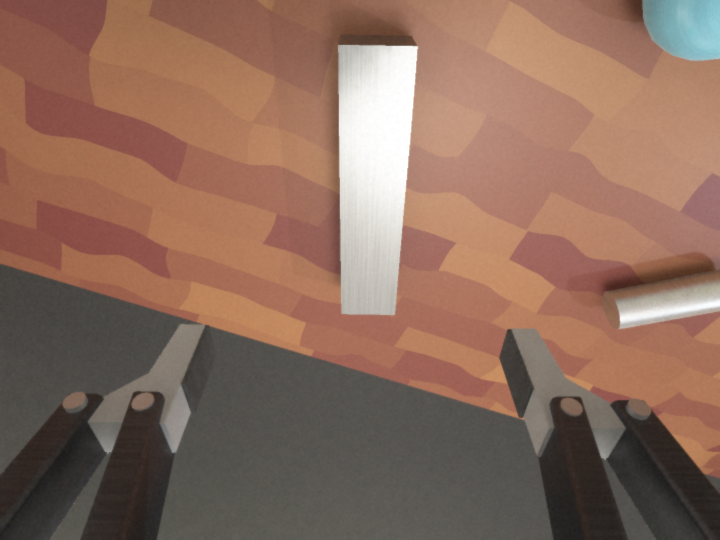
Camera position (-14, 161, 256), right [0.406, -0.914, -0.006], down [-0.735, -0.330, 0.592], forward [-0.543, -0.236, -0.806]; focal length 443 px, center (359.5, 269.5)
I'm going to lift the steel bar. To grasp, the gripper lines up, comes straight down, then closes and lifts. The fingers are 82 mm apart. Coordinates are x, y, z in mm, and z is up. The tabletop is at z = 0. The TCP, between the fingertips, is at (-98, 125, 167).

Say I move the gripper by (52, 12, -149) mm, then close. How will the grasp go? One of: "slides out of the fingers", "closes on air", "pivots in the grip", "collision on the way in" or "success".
pivots in the grip

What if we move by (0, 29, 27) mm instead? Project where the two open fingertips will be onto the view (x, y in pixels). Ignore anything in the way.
(49, 389) and (424, 393)

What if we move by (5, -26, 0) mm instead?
(307, 354) and (589, 357)

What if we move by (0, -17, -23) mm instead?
(282, 306) and (528, 309)
